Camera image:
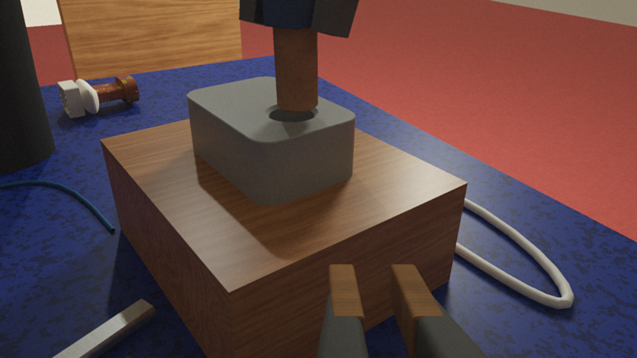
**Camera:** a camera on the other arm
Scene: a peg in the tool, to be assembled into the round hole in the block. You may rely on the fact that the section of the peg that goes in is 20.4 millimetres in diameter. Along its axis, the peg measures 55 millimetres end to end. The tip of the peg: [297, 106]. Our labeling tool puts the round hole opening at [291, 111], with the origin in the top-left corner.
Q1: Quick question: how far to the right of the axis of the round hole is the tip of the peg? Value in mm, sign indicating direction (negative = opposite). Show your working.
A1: Tip at [297, 106], round hole at [291, 111]
Gap along the axis ≈ 5.4 mm
Pushed straight in, it lands at [297, 116]
Its miss has a component of 6.3 px to the right
Scale that way ≈ 1.98 px/mm
Offset = 6.3 / 1.98 = 3.2 mm
Final answer: 3.2
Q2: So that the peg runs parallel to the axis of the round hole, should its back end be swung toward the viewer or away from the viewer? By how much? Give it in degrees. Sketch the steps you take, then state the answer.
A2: Tip at [297, 106]
30 mm back along its center line: [295, 45]
If it were straight, that would be at [297, 44]
The difference has a component of 0.6 px toward the viewer
At about 0.52 px/mm, that's 0.6 / 0.52 = 1.2 mm
Its back end leans asin(1.2 / 30) = 2° that way, so its tip points away from the viewer
Final answer: 2 degrees away
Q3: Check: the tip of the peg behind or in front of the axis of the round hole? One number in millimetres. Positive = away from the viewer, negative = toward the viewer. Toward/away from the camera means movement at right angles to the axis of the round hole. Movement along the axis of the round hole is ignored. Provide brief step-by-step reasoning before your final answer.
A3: Tip at [297, 106], round hole at [291, 111]
Gap along the axis ≈ 5.4 mm
Pushed straight in, it lands at [297, 116]
Its miss has a component of 4.4 px toward the viewer
Scale that way ≈ 0.72 px/mm
Offset = 4.4 / 0.72 = 6.1 mm
Final answer: -6.1
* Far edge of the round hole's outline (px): [291, 103]
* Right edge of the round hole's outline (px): [314, 111]
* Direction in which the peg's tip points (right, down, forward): [0.01, 0.85, 0.52]
